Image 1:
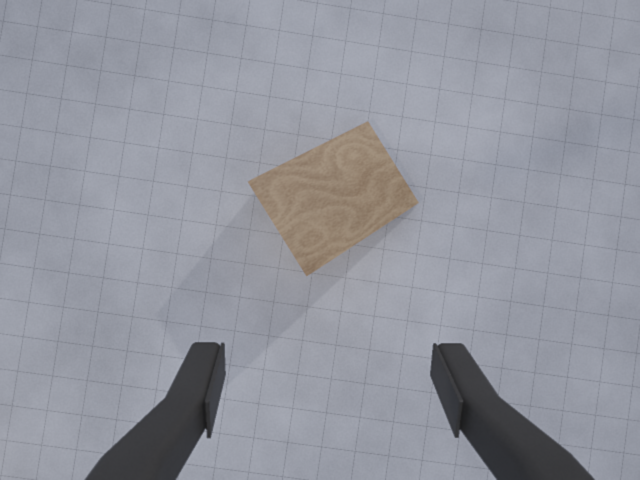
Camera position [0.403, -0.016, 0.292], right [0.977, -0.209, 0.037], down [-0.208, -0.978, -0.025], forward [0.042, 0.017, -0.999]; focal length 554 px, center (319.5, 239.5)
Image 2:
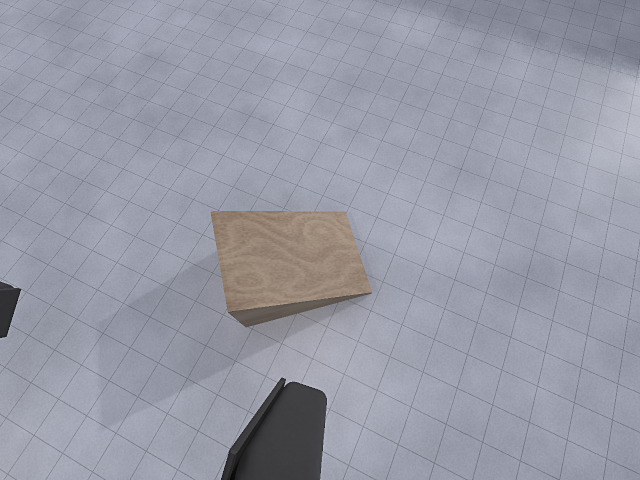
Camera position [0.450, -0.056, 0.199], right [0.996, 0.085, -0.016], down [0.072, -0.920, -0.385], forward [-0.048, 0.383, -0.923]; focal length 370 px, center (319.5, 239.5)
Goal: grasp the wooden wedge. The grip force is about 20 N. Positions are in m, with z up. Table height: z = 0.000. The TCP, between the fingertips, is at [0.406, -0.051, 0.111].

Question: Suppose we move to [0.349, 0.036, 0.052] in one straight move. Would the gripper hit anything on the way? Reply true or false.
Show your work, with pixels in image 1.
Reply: Path of the gripper's tip: [328, 358] to [149, 162]
Height above the table: 0.111 m to 0.052 m
Nothing is in the way.
Answer: false

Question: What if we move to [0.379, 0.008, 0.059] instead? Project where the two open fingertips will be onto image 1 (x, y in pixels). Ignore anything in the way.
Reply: [148, 208] and [309, 210]

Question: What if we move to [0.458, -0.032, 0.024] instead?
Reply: [348, 261] and [484, 262]
